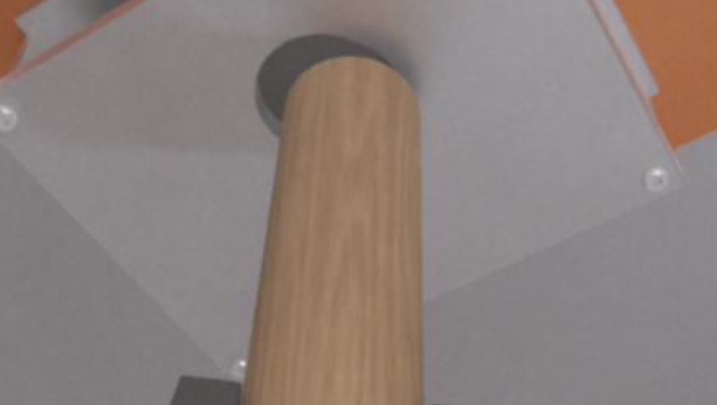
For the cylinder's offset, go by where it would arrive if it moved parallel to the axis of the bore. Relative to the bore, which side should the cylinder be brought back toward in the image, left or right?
Left

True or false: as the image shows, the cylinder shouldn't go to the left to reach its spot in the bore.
False
